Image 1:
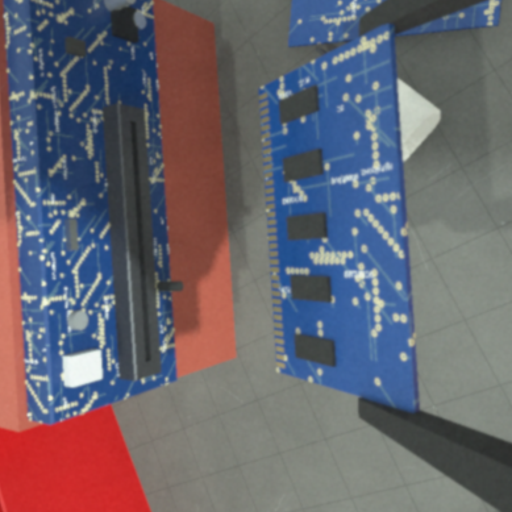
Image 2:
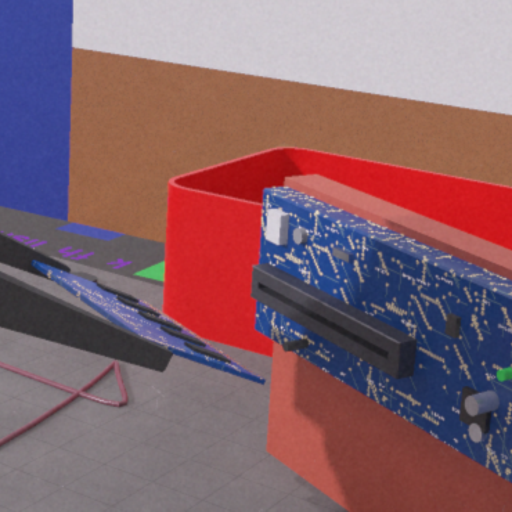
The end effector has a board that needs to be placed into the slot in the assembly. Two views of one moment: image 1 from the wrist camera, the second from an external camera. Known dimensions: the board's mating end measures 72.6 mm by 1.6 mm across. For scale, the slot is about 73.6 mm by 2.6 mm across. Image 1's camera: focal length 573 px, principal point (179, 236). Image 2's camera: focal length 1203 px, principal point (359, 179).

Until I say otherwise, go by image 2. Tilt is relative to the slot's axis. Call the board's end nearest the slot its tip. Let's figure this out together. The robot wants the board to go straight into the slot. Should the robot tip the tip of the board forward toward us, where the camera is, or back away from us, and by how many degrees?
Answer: Forward toward us, 11 degrees.
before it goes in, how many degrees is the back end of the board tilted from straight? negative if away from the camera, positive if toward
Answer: +11°
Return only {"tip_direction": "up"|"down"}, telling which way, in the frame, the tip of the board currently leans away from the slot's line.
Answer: {"tip_direction": "down"}
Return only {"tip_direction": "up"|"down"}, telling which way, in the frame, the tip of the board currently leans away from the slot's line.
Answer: {"tip_direction": "down"}
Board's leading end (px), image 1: (269, 229)
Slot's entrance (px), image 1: (140, 240)
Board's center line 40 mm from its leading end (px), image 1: (385, 218)
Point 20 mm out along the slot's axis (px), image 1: (192, 236)
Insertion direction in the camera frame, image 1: [-0.77, 0.06, 0.63]
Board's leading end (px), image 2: (201, 340)
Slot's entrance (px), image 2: (318, 318)
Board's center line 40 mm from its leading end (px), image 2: (95, 302)
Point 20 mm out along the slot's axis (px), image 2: (268, 327)
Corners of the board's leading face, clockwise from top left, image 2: (149, 303), (263, 378), (261, 383), (146, 307)
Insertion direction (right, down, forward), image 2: [0.79, -0.08, 0.61]
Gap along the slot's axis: 45.1 mm
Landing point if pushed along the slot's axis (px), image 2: (319, 318)
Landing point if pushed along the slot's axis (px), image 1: (140, 239)
